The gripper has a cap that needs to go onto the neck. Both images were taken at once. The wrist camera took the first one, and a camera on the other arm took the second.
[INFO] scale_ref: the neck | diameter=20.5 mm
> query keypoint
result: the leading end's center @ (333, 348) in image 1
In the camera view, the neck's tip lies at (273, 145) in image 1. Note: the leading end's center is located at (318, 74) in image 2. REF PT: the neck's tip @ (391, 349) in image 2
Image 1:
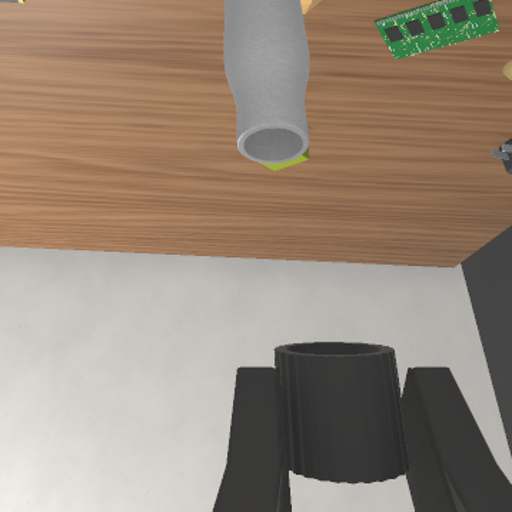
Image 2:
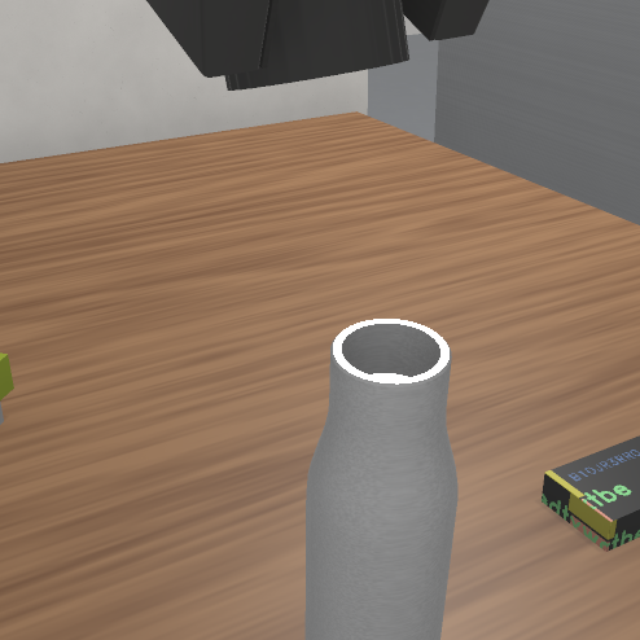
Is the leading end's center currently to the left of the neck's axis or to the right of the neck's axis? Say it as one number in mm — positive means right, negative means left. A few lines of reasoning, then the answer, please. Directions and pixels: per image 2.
Leading end at (318, 74), neck at (391, 349)
Gap along the axis ≈ 46.1 mm
Pushed straight on, it lands at (315, 346)
Its miss has a component of 75.9 px left
Scale that way ≈ 5.95 px/mm
Offset = 75.9 / 5.95 = 12.8 mm
So: -12.8
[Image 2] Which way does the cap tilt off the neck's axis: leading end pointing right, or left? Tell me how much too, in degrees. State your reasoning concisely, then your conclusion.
Leading end at (318, 74)
10 mm back along its center line: (306, 0)
If it were straight, that would be at (319, 1)
The difference has a component of 14.2 px left
At about 7.3 px/mm, that's 14.2 / 7.3 = 1.9 mm
Its back end leans asin(1.9 / 10) = 11° that way, so its leading end points right
So: Right, 11°
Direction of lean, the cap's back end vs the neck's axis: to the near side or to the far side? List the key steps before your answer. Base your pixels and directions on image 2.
If it were straight, the cap would be seen about 72° from end-on
It's seen about 88° from end-on
Its back end leans 88 - 72 = 16° to the far side, so its leading end points to the near side
So: Far side
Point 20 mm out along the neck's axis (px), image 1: (278, 215)
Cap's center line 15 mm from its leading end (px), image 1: (341, 437)
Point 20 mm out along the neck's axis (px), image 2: (398, 243)
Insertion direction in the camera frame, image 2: [-0.03, 0.83, 0.56]
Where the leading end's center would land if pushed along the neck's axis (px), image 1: (307, 159)
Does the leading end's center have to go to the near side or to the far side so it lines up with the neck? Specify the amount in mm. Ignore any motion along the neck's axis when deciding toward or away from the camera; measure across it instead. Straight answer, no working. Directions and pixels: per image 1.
Near side, 8.7 mm
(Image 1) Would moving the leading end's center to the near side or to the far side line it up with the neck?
Near side
